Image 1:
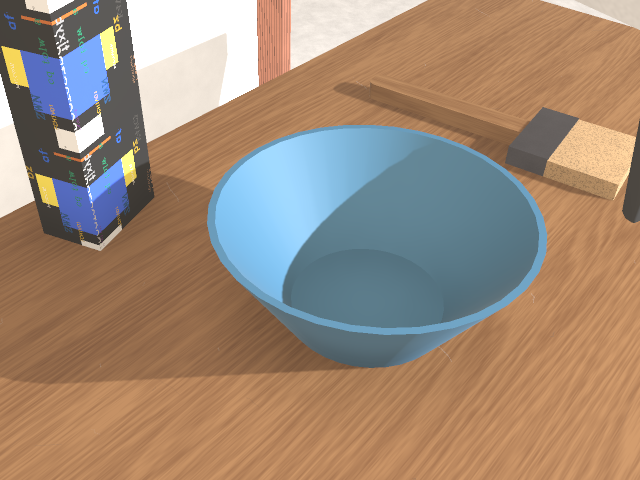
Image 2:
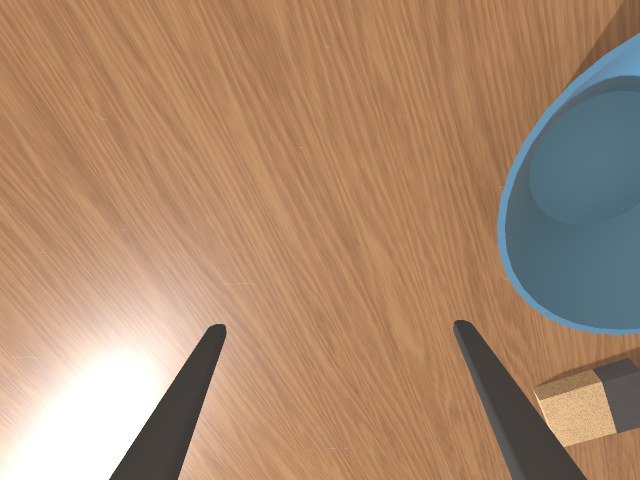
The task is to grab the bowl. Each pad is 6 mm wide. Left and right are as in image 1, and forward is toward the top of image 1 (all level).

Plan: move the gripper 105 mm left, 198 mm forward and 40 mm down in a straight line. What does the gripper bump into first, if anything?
Nothing
